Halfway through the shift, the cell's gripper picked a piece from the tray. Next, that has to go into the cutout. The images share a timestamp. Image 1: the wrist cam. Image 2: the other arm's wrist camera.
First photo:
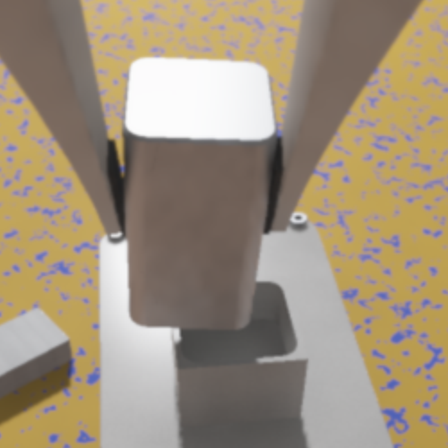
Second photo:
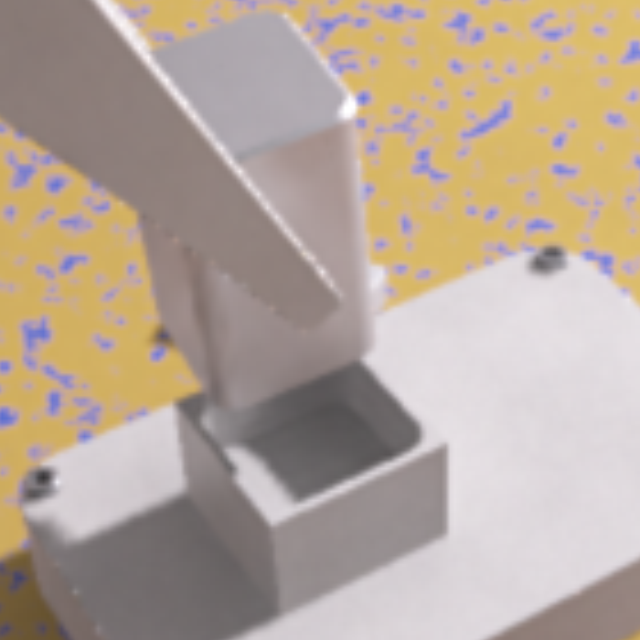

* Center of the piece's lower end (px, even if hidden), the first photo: [189, 287]
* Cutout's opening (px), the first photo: [234, 319]
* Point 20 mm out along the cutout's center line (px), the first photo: [236, 251]
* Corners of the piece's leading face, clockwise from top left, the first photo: [136, 249], [242, 252], [247, 330], [131, 327]
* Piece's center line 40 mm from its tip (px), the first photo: [198, 128]
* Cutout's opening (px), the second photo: [308, 421]
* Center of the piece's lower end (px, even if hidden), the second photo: [265, 327]
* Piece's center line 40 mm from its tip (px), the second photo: [234, 122]
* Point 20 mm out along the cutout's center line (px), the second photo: [301, 320]
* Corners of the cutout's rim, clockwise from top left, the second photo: [186, 403], [339, 336], [435, 440], [275, 515]
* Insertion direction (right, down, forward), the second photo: [0.02, 0.79, 0.62]
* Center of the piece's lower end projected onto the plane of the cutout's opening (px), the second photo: [270, 382]
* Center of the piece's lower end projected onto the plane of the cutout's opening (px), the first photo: [190, 324]

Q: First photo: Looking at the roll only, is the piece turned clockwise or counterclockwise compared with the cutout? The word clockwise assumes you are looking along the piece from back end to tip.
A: Clockwise

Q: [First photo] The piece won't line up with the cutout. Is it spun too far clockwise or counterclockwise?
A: It's spun 5° too far clockwise.

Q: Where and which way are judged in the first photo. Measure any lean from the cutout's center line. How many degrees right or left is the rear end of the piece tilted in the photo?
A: 4° right.

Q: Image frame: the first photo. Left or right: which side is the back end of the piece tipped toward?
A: Right

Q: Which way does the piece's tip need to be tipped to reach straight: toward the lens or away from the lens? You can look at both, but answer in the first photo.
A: Toward the lens, by 4°.

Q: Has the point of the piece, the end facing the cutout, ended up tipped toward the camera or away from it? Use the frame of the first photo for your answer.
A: Away from it

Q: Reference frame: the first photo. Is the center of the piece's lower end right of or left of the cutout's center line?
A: Left

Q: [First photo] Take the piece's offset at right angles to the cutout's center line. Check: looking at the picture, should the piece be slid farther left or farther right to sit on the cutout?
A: Farther right

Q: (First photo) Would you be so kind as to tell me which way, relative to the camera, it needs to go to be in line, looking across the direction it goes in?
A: Away from the camera

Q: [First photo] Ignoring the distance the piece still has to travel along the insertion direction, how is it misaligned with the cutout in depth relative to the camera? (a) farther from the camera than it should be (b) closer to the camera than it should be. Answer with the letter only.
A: b

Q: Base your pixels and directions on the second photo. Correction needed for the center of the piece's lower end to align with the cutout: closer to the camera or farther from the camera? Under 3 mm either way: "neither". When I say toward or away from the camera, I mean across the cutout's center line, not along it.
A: Closer
